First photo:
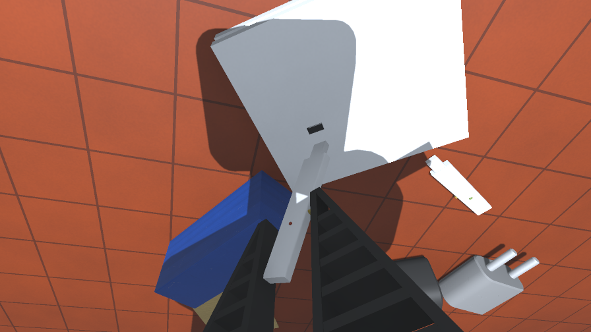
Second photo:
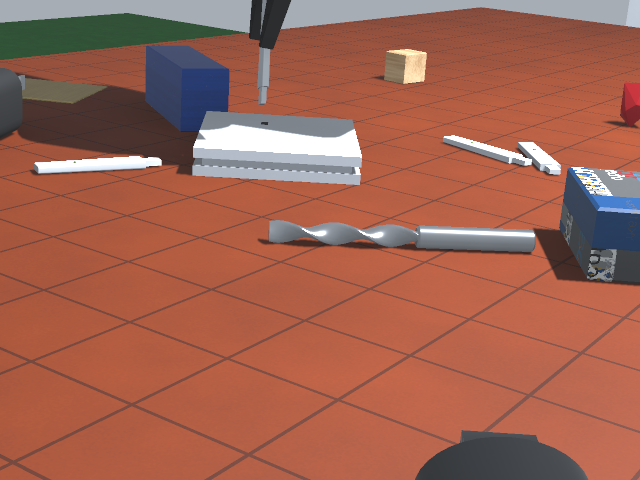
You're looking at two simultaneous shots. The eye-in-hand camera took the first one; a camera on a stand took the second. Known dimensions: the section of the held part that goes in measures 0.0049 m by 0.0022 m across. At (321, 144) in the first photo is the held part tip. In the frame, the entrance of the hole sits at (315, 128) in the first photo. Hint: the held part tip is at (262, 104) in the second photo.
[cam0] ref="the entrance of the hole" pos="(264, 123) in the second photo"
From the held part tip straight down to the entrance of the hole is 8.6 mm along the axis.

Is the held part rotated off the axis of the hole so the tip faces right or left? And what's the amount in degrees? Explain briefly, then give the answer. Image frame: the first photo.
Tip at (321, 144)
30 mm back along its center line: (297, 215)
If it were straight, that would be at (334, 208)
The difference has a component of 37.5 px left
At about 3.64 px/mm, that's 37.5 / 3.64 = 10.3 mm
Its rear end leans asin(10.3 / 30) = 20° that way, so its tip points right
Final answer: 20° right
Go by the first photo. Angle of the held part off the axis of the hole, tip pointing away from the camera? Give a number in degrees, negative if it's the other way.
-4
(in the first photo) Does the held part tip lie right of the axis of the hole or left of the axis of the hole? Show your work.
Tip at (321, 144), hole at (315, 128)
Gap along the axis ≈ 8.6 mm
Pushed straight in, it lands at (319, 131)
Its miss has a component of 3.1 px right
Scale that way ≈ 2.78 px/mm
Offset = 3.1 / 2.78 = 1.1 mm
Final answer: right
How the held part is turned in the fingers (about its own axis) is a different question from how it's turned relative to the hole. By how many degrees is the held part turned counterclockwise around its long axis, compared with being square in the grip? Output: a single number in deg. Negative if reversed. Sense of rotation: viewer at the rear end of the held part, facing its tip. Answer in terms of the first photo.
-1
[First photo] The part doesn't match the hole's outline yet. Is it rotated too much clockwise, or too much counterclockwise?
It's rotated too much counterclockwise.
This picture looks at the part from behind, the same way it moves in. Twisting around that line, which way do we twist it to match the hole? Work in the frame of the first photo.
Clockwise.
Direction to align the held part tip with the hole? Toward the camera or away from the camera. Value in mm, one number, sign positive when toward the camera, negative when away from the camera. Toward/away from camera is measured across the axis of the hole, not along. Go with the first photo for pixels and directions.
1.3
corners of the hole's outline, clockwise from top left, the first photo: (306, 128), (321, 122), (323, 129), (309, 134)
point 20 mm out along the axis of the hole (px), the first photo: (321, 163)
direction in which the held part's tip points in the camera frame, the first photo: [0.28, -0.70, 0.65]
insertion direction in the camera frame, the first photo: [-0.05, -0.63, 0.78]
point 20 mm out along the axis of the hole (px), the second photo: (266, 78)
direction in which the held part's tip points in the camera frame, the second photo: [-0.05, 1.00, -0.04]
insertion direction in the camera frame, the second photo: [-0.07, 0.95, 0.31]
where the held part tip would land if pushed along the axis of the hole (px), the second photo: (261, 123)
